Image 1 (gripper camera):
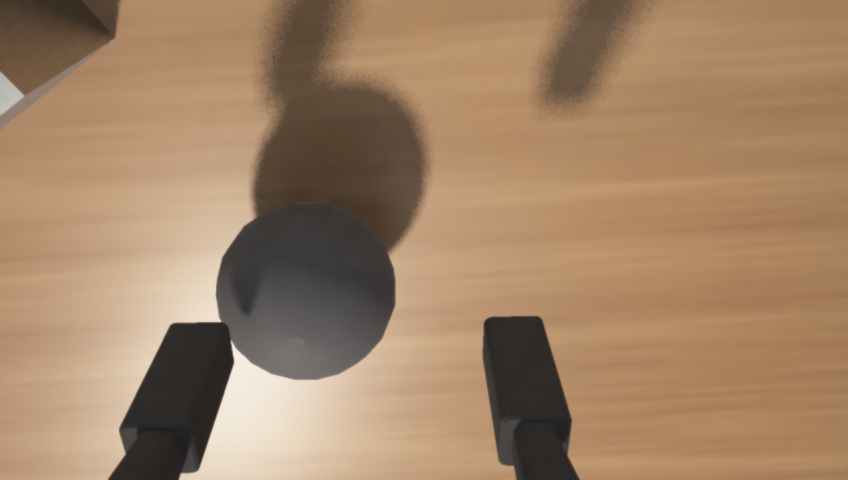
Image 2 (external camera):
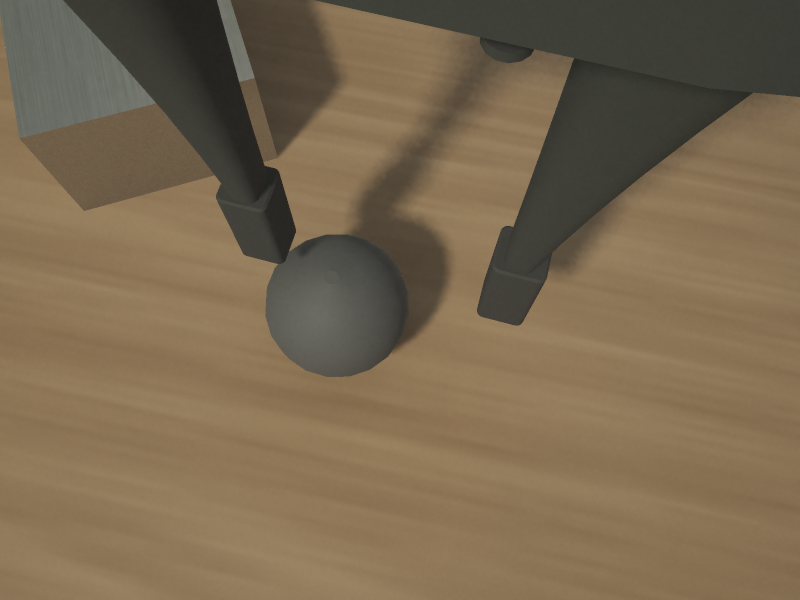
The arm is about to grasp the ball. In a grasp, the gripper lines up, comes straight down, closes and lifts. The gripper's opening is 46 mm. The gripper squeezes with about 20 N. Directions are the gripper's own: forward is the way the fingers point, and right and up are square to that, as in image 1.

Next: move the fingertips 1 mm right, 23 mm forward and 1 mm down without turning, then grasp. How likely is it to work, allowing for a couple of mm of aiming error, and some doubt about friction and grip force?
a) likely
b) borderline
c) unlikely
c

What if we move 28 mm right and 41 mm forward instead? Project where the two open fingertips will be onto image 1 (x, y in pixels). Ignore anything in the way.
(388, 234) and (582, 231)

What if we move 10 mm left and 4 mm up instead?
(172, 325) and (427, 320)

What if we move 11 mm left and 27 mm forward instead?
(206, 268) and (418, 264)

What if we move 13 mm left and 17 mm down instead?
(177, 415) and (413, 410)

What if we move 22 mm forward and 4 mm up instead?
(252, 263) and (473, 259)

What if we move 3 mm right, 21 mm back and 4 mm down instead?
(227, 443) and (514, 436)
